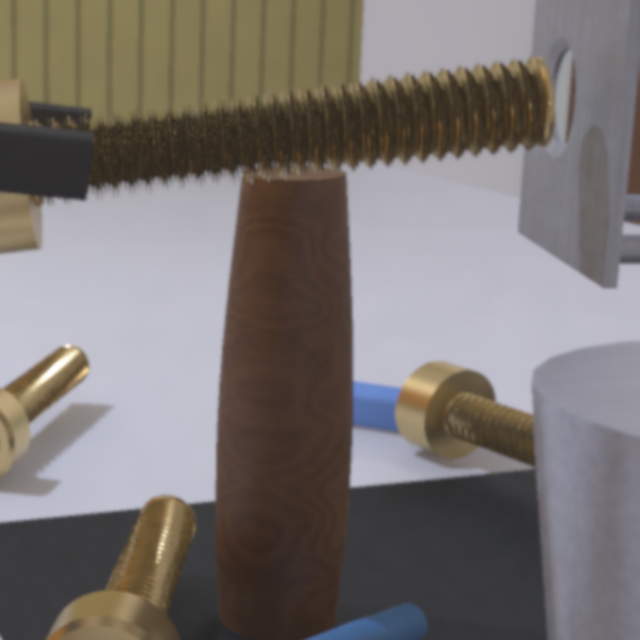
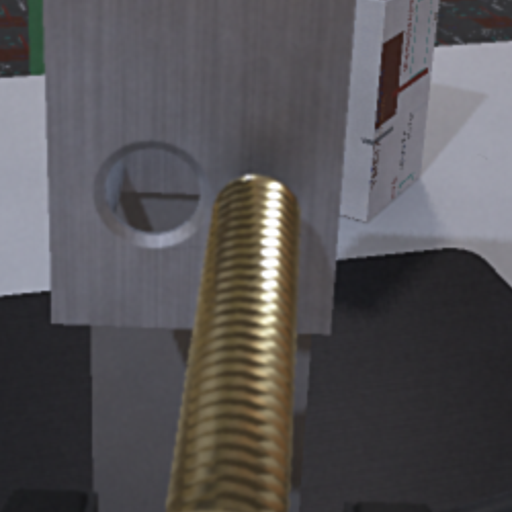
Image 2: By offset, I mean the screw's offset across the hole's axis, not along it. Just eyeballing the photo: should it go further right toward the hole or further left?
It should go further left.

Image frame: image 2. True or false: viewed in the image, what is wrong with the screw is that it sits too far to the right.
True

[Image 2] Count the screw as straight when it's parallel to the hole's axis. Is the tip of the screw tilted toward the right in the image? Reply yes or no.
yes

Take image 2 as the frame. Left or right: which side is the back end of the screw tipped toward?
Left

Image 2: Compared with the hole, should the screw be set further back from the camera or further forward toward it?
Further back

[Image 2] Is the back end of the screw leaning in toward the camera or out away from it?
away

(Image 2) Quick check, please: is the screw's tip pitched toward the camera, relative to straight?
Yes

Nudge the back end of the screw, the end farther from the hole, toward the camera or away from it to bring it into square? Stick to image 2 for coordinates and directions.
Toward the camera
